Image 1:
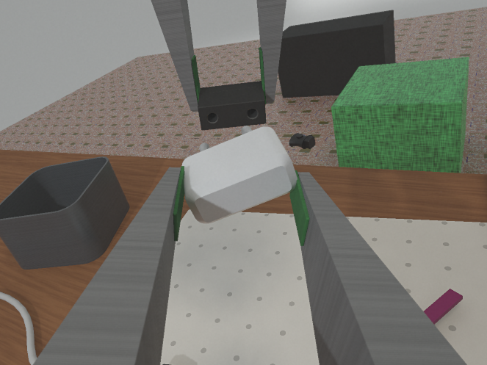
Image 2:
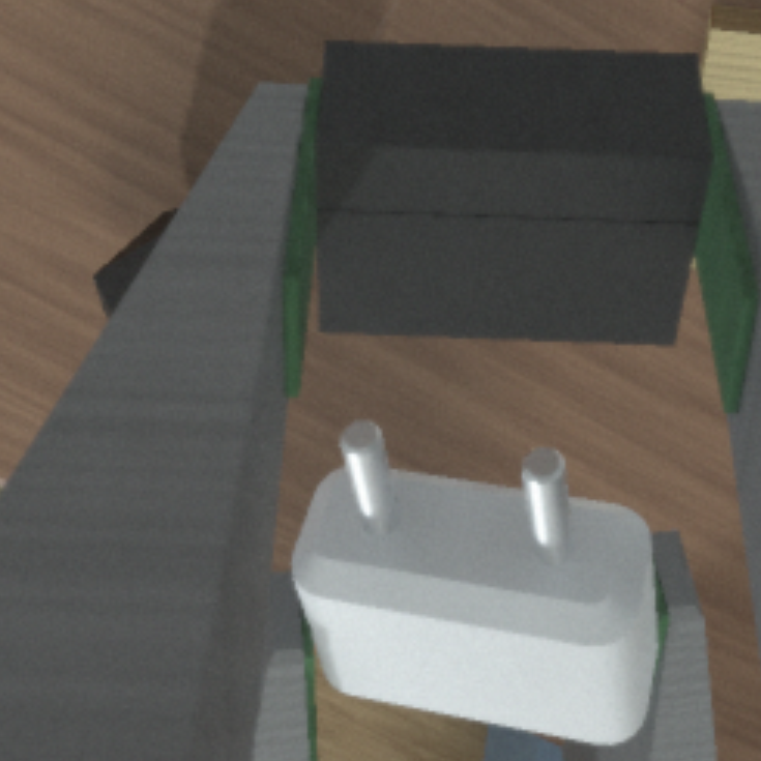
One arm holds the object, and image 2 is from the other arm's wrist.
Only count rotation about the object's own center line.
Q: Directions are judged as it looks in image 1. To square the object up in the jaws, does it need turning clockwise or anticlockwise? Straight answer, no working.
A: clockwise
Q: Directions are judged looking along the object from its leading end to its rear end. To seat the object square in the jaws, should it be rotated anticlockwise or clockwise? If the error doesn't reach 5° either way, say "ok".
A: anticlockwise
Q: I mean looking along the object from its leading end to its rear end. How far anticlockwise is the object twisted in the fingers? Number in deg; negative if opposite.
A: -23
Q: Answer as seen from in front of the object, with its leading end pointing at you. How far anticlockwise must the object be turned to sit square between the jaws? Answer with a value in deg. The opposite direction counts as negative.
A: 23
